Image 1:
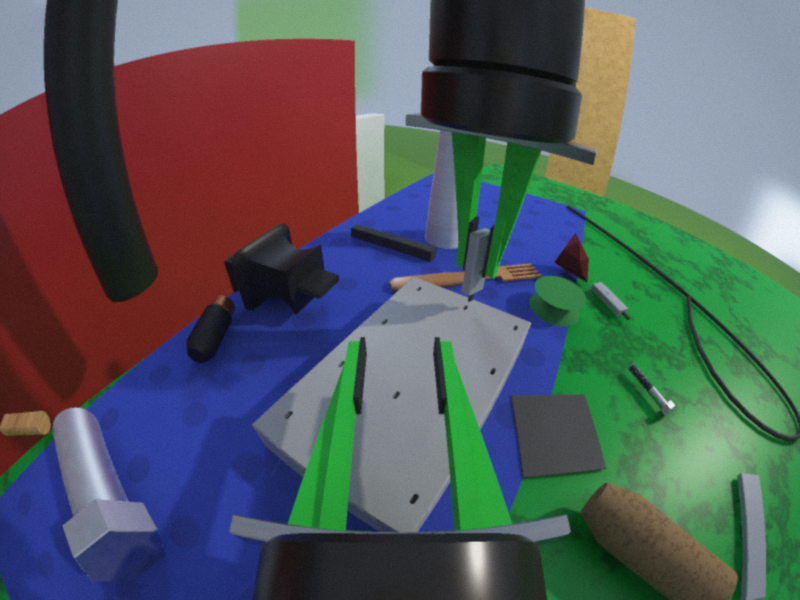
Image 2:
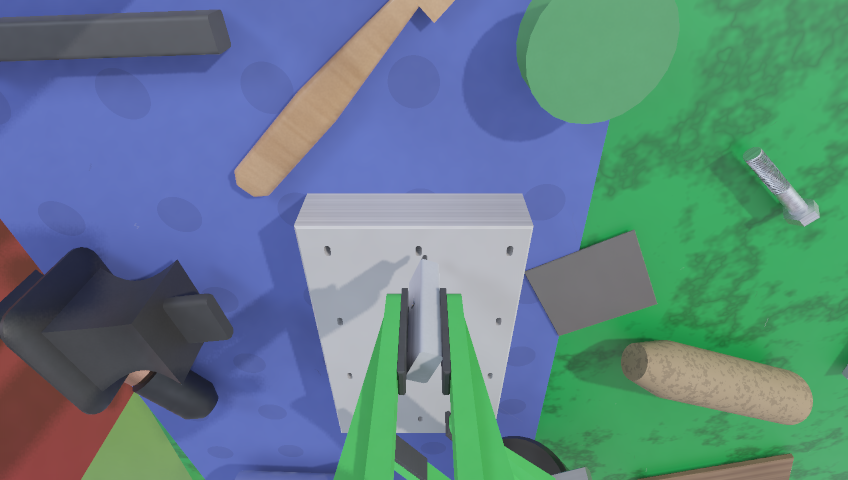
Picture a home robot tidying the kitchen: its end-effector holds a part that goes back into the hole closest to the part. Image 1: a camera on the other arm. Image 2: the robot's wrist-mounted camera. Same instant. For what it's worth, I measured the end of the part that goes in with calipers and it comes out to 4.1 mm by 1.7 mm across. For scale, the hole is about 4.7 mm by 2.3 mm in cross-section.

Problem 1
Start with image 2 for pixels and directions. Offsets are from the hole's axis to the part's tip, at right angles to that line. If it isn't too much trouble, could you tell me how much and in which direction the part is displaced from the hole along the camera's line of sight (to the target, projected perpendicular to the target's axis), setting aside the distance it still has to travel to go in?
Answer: 1.1 mm toward the camera

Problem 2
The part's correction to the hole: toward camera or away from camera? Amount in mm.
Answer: Away from camera, 1.1 mm.

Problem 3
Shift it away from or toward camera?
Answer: Away

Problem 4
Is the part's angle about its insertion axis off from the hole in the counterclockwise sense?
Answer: No.

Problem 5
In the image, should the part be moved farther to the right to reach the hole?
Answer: No

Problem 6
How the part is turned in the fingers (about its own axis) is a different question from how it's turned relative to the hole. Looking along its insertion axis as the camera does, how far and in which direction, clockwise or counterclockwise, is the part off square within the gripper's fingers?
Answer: It's 21° clockwise off square in the fingers.
